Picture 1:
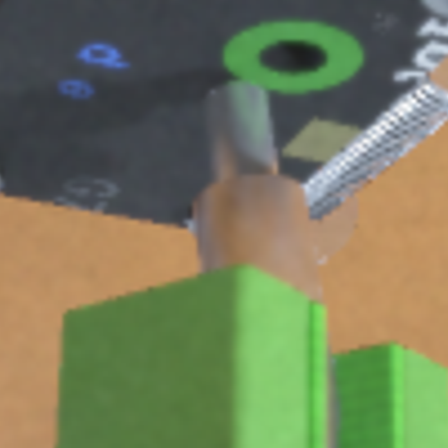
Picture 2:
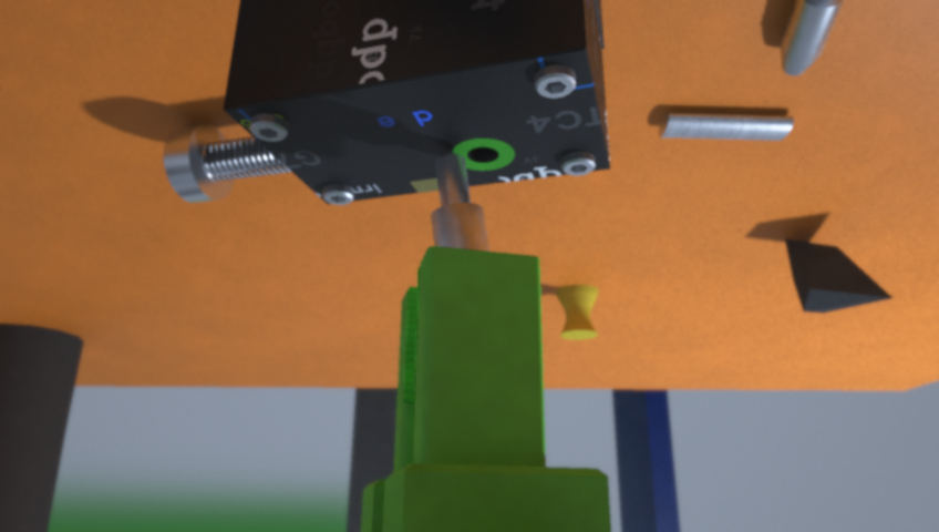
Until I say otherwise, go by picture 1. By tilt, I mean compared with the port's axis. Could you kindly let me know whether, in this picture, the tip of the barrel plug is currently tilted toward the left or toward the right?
The tip is tilted toward the left.

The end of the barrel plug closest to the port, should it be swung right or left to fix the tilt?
It should be swung right.

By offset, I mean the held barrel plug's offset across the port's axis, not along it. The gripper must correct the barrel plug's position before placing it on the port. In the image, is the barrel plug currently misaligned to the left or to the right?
To the left

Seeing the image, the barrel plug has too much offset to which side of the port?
The left

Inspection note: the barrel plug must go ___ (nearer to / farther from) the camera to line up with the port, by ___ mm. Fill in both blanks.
Nearer to, 4 mm

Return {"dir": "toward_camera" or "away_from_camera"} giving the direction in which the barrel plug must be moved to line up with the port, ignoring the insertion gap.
{"dir": "toward_camera"}

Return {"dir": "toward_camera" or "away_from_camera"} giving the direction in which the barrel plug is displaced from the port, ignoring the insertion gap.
{"dir": "away_from_camera"}

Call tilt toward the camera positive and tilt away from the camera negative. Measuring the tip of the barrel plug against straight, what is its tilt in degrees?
-4°
